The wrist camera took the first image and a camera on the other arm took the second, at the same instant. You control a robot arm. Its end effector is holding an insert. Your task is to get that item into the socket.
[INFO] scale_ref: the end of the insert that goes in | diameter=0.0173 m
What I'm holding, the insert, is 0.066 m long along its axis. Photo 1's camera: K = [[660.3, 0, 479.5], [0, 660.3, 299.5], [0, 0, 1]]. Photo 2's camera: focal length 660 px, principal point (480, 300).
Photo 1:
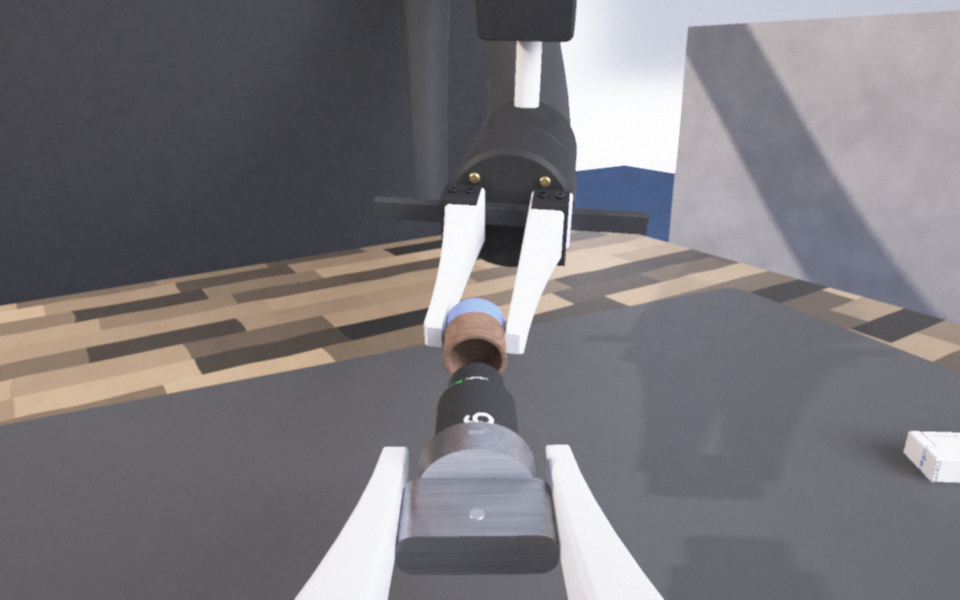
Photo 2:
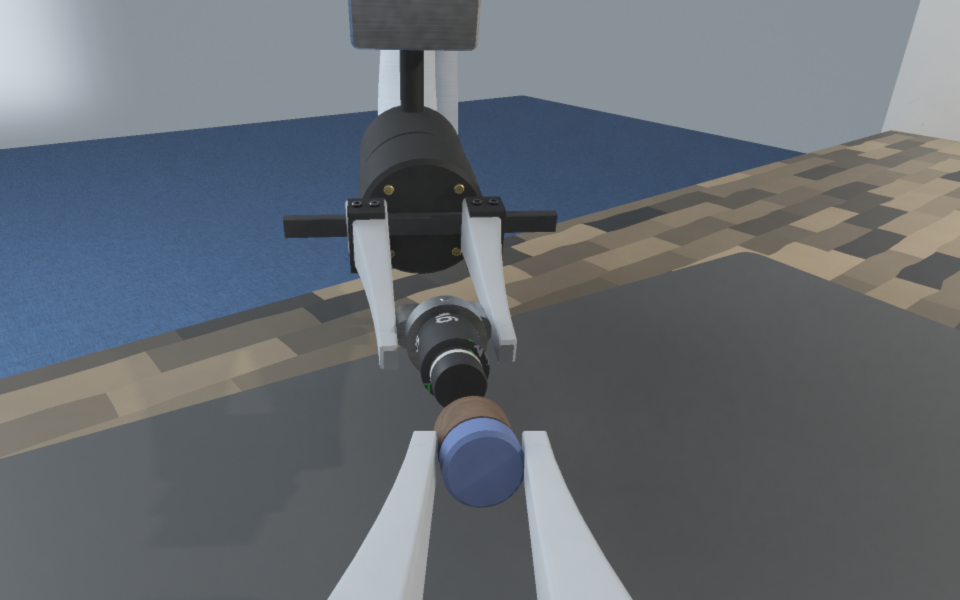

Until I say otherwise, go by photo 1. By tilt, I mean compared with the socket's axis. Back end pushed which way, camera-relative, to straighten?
Away from the camera.
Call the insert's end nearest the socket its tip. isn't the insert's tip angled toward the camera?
no
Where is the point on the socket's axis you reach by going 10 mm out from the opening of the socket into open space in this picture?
(475, 379)
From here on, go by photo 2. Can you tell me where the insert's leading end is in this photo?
(460, 388)
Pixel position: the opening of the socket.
(471, 430)
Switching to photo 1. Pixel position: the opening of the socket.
(475, 360)
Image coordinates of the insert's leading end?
(476, 385)
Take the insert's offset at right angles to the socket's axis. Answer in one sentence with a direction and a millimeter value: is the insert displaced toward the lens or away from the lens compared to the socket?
It is displaced 5.4 mm toward the lens.
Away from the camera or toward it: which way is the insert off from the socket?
toward
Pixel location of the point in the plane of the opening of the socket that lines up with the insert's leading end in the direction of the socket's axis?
(476, 347)
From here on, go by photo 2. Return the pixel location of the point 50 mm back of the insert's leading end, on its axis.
(443, 330)
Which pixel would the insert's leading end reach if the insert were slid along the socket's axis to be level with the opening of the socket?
(469, 413)
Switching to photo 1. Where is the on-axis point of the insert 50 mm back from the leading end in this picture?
(476, 503)
